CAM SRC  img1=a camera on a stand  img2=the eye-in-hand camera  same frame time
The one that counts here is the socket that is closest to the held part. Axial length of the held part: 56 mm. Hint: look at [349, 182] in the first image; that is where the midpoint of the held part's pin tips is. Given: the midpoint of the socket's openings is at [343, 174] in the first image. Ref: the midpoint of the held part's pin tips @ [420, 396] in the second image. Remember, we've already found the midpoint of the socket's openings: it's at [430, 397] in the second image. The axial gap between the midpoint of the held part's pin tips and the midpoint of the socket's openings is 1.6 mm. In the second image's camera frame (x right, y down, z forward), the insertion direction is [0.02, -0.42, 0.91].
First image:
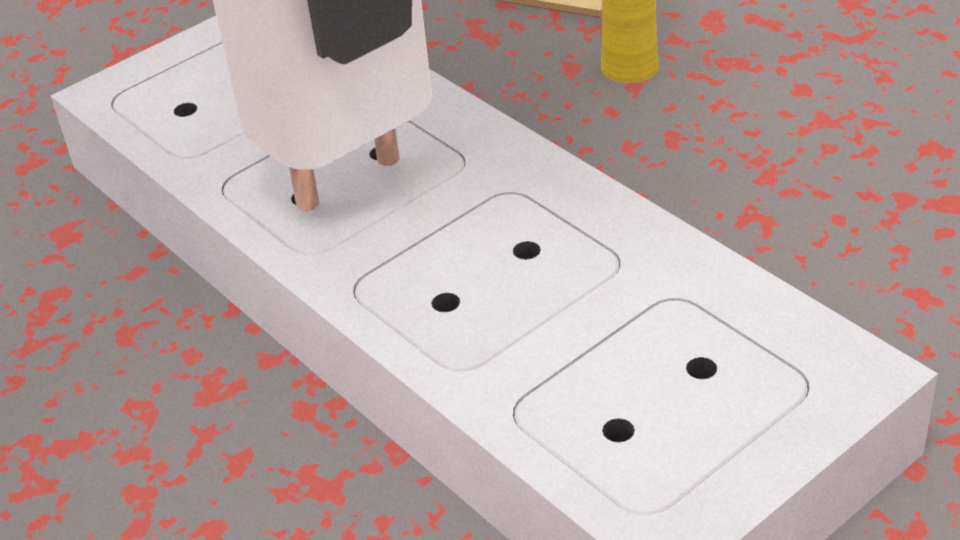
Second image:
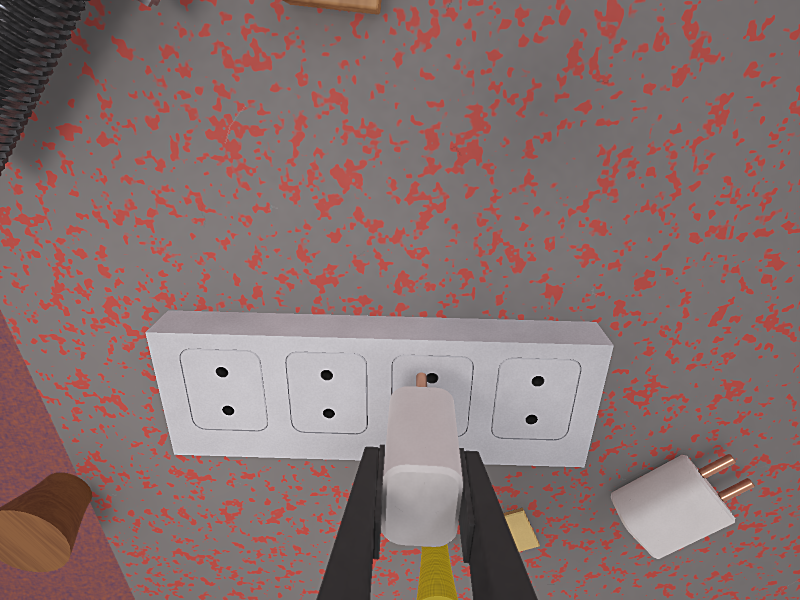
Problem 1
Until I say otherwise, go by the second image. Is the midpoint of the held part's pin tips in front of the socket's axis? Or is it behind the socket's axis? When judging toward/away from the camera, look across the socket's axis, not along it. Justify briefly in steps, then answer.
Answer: The second image: leading end at [420, 396], socket at [430, 397]
The first image: leading end at [349, 182], socket at [343, 174]
Let g be the gap along the axis, d the offset away from the second image's camera, and s the offset to the right in the second image
s ≈ -4.4 mm
In the second image it looks -0.8 mm out along the axis: 0.6 g + 0.8 d + 0.01 s = -0.8
In the first image it looks 0.8 mm across the axis (right is positive): 0.82 d - 0.58 s = 0.8
Solving: g = 1.6 mm, d = -2.1 mm
Answer: in front
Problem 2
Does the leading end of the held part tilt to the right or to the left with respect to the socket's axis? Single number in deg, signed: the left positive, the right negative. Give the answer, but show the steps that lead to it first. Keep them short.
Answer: Leading end at [420, 396]
50 mm back along its center line: [420, 494]
If it were straight, that would be at [422, 494]
The difference has a component of 1.6 px to the left
At about 3.25 px/mm, that's 1.6 / 3.25 = 0.5 mm
Its back end leans asin(0.5 / 50) = 1° that way, so its leading end points to the right
Answer: -1
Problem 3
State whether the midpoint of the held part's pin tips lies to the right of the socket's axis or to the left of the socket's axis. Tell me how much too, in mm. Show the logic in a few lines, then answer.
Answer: Leading end at [420, 396], socket at [430, 397]
Gap along the axis ≈ 1.6 mm
Pushed straight in, it lands at [420, 393]
Its miss has a component of 10.8 px to the left
Scale that way ≈ 2.47 px/mm
Offset = 10.8 / 2.47 = 4.4 mm
Answer: 4.4 mm left
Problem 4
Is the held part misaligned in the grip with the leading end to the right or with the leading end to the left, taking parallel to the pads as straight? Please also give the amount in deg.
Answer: 1 degree right
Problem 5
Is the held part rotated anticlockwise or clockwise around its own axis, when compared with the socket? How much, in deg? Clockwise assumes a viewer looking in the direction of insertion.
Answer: 1 degree clockwise
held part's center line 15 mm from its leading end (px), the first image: [338, 118]
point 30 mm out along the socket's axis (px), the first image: [320, 43]
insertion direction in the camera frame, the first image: [0.08, 0.75, 0.66]
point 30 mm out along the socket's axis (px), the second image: [433, 449]
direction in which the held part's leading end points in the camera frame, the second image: [0.03, -0.42, 0.90]
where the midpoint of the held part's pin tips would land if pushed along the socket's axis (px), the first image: [350, 189]
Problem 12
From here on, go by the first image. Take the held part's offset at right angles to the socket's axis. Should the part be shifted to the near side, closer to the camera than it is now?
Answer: No
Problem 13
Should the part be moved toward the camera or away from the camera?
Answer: away from the camera
